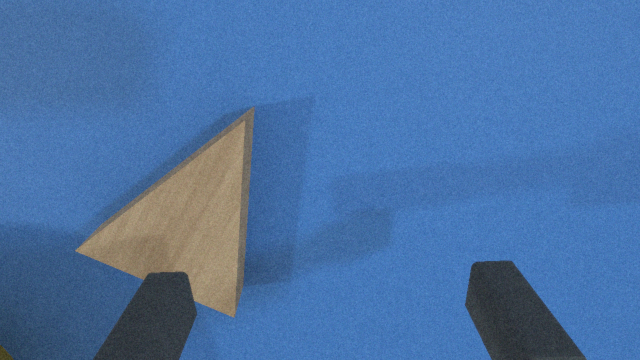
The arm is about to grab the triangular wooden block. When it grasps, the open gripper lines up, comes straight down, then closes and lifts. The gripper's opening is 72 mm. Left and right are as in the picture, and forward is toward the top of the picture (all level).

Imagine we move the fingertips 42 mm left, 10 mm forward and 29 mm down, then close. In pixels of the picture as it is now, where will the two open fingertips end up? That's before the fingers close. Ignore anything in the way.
[87, 205] and [309, 197]

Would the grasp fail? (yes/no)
no
